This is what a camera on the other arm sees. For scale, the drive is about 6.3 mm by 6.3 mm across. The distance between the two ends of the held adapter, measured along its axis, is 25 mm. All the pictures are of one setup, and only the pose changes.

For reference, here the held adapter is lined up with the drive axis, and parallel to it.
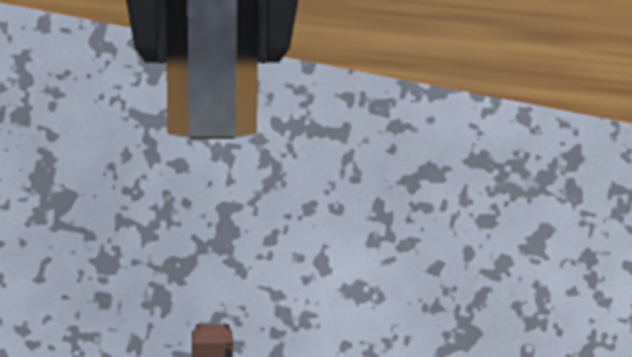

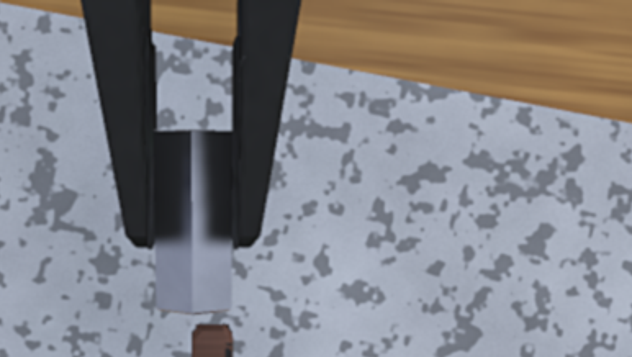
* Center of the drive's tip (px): (212, 327)
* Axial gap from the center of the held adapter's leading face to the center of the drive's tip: 3.6 mm

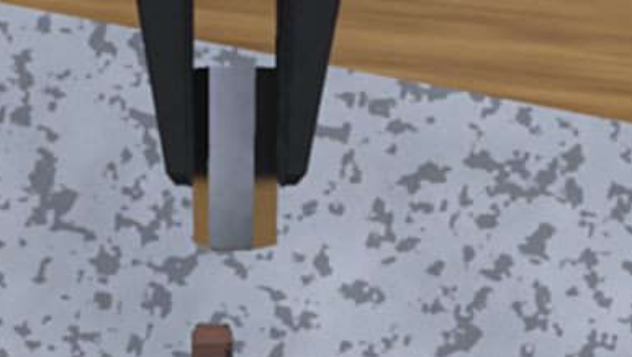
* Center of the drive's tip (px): (212, 327)
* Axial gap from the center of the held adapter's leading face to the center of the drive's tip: 12.0 mm
